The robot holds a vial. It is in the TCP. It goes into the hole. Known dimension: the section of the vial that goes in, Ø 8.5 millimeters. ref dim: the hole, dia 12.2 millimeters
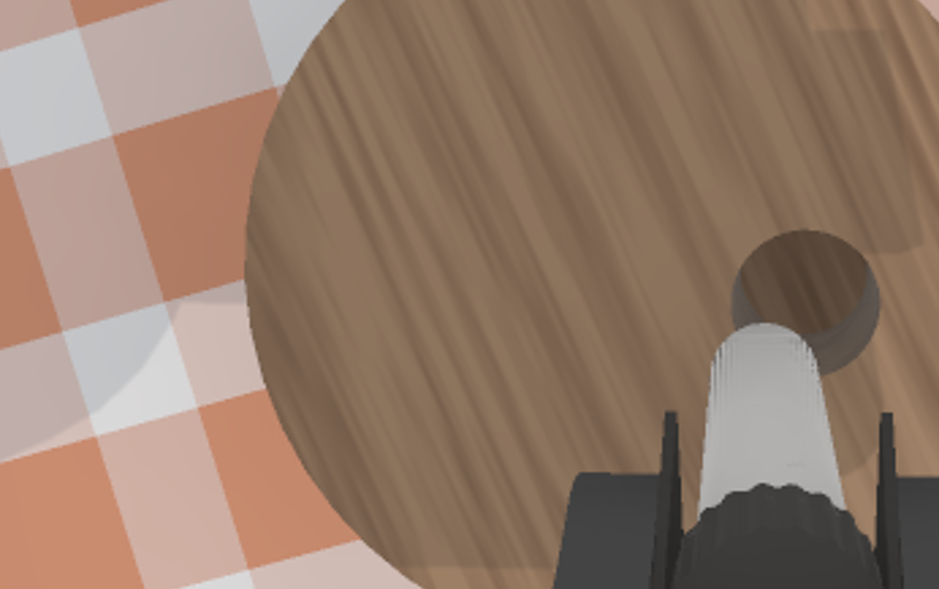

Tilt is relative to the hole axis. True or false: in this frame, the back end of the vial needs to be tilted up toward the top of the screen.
True
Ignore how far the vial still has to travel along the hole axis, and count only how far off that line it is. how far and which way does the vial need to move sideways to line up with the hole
3.2 mm right
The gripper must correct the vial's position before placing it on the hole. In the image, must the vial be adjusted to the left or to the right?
To the right
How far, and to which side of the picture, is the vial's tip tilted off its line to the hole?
2° to the left
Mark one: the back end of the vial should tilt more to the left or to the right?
left
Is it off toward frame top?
No
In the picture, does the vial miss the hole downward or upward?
It misses downward in the picture.
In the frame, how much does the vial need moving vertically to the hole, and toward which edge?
4.9 mm, toward the top edge
